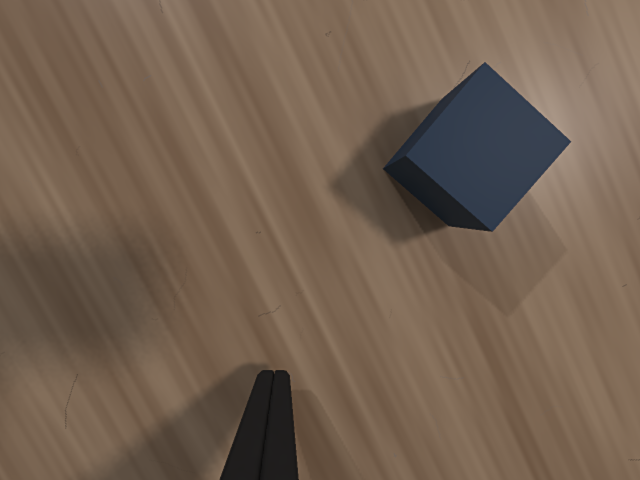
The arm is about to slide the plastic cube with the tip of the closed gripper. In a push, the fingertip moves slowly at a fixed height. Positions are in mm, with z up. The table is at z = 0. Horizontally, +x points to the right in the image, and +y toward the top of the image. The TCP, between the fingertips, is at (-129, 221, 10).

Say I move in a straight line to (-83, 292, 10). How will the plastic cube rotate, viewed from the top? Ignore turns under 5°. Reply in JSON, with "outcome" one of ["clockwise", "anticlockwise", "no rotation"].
{"outcome": "clockwise"}

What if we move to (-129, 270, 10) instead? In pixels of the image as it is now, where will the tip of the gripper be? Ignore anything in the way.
(272, 204)

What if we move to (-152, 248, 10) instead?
(191, 283)
